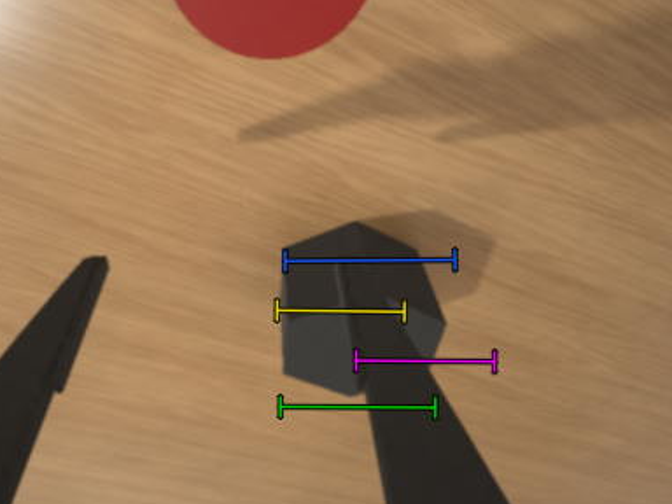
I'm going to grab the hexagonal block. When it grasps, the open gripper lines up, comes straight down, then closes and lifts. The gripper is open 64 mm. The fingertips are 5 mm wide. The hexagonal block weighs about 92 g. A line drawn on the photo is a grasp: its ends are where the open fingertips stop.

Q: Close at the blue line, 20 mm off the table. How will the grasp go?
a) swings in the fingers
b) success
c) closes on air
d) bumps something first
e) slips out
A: e
